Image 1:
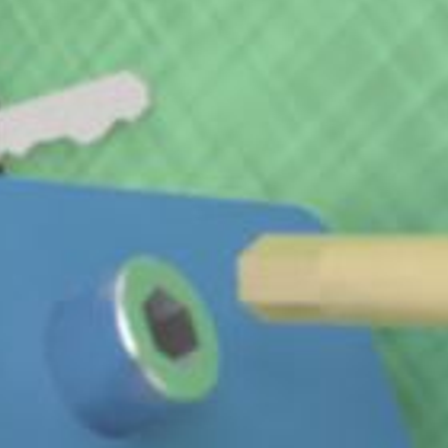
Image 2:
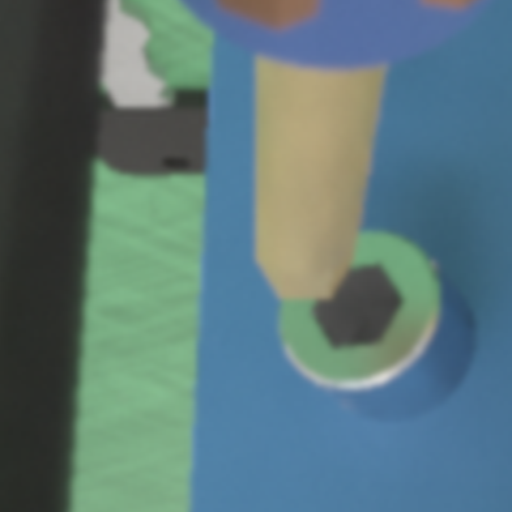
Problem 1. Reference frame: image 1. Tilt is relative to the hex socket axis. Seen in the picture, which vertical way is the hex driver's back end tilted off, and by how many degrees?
Down, 20°

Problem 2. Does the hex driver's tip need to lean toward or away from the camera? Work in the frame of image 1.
It needs to lean toward the camera.

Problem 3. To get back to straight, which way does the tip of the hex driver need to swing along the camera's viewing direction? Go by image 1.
Toward the camera
